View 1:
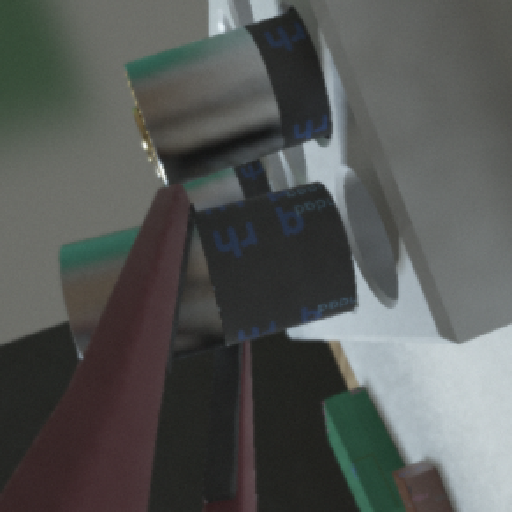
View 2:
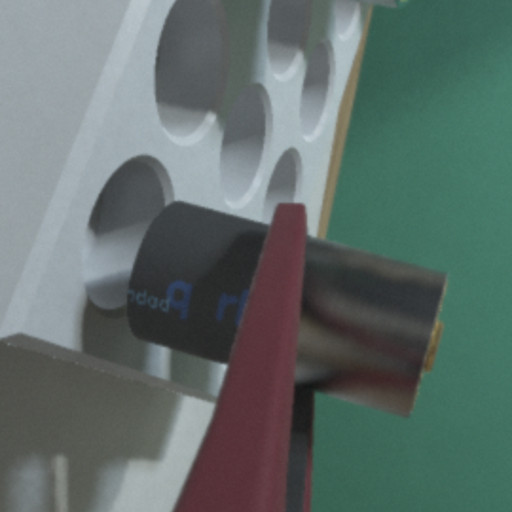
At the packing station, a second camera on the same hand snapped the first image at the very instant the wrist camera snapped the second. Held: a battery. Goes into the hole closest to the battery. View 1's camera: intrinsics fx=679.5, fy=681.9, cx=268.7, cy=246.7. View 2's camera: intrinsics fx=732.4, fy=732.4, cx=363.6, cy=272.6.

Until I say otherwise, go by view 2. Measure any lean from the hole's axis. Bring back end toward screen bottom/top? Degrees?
Toward screen top, 2°

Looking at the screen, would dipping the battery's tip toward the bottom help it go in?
Yes

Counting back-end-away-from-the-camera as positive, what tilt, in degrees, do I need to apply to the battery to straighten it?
-5 degrees

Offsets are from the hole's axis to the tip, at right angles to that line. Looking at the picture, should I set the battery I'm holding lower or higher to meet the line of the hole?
higher

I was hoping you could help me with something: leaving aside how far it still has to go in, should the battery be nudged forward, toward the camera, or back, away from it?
back
